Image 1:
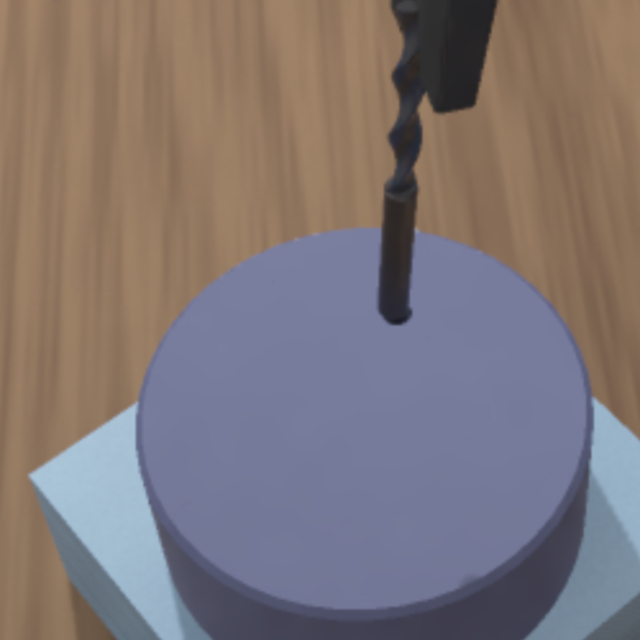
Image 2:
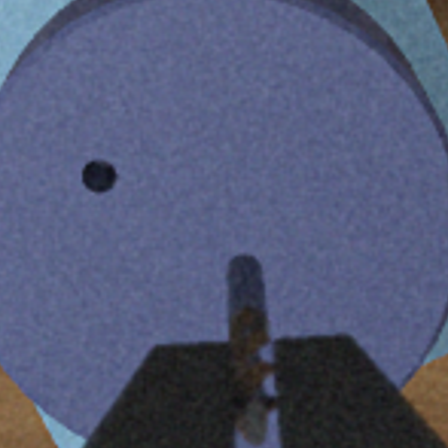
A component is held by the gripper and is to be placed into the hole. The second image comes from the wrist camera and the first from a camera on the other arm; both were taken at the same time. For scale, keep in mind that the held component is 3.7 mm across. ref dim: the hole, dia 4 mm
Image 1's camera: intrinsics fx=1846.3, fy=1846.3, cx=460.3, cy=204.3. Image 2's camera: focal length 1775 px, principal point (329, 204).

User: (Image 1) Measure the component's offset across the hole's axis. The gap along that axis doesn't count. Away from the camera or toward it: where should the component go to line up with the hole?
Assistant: Away from it
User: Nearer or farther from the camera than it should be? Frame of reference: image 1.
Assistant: nearer
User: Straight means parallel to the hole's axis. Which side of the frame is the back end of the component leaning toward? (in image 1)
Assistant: Right
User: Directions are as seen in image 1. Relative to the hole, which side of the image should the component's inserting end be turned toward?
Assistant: Right
